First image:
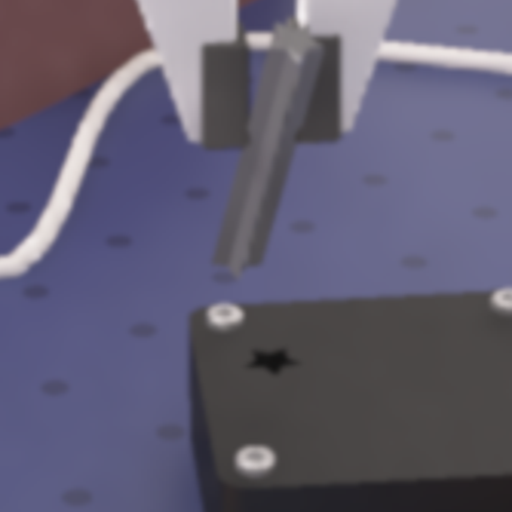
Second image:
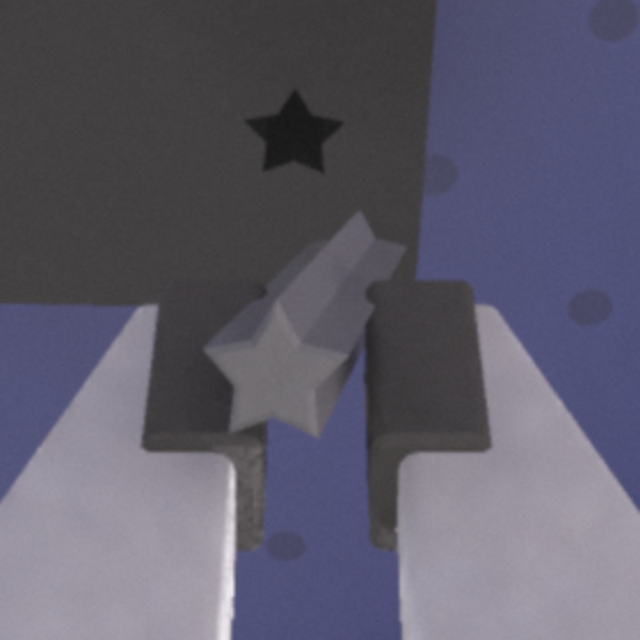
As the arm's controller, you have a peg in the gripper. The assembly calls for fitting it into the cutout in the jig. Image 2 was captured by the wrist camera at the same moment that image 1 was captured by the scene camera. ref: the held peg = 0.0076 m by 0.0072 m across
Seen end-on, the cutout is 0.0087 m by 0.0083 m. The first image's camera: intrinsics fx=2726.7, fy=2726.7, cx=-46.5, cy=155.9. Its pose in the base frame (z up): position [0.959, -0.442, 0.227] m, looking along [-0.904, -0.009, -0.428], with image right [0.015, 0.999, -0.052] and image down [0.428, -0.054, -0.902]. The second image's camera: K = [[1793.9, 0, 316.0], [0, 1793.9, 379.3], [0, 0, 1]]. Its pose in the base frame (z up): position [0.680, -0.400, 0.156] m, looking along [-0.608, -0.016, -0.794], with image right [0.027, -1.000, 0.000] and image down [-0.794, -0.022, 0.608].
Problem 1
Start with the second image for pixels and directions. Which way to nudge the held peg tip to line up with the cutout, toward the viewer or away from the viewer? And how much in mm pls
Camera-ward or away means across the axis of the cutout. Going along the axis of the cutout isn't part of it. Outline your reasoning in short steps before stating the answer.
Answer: The second image: tip at (358, 259), cutout at (294, 135)
The first image: tip at (235, 259), cutout at (272, 360)
Let g be the gap along the axis, d the offset away from the second image's camera, and s the offset to the right in the second image
s ≈ 5.2 mm
In the second image it looks 9.5 mm out along the axis: 0.5 g + 0.87 d - 0.03 s = 9.5
In the first image it looks 14.9 mm out along the axis: 0.87 g + 0.49 d - 0.08 s = 14.9
Solving: g = 16.8 mm, d = 1.5 mm
Final answer: 1.5 mm toward
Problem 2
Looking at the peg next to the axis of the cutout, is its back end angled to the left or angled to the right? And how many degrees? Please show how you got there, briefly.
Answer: Tip at (358, 259)
30 mm back along its center line: (316, 317)
If it were straight, that would be at (367, 514)
The difference has a component of 49.8 px to the left
At about 15.71 px/mm, that's 49.8 / 15.71 = 3.2 mm
Its back end leans asin(3.2 / 30) = 6° that way, so its tip points to the right
Final answer: 6 degrees left
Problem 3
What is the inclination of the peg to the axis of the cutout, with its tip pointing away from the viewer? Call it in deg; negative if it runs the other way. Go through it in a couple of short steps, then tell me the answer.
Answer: Tip at (358, 259)
30 mm back along its center line: (316, 317)
If it were straight, that would be at (367, 514)
The difference has a component of 164.5 px toward the viewer
At about 12.27 px/mm, that's 164.5 / 12.27 = 13.4 mm
Its back end leans asin(13.4 / 30) = 27° that way, so its tip points away from the viewer
Final answer: +27
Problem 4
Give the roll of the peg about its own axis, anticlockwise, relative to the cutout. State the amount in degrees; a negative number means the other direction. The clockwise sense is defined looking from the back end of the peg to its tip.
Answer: +2
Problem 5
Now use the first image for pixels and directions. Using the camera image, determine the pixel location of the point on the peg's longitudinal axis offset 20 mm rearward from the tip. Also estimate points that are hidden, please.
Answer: (258, 176)
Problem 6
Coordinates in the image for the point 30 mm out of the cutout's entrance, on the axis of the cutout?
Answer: (271, 181)
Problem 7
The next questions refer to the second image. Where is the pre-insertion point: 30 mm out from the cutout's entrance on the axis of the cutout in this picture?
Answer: (290, 343)
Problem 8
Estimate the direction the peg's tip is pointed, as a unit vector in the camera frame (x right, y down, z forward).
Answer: [0.11, -0.19, 0.98]
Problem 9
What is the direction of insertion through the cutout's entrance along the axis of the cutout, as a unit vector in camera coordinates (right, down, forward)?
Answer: [0.00, -0.61, 0.79]
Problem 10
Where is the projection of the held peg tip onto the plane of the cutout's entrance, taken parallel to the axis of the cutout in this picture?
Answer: (354, 151)
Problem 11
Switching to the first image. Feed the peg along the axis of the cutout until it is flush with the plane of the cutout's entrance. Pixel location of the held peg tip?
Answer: (236, 358)
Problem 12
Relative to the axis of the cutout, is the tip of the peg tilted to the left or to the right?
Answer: left
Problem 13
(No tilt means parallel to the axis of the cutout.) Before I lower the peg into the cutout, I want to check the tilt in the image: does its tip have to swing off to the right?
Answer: Yes
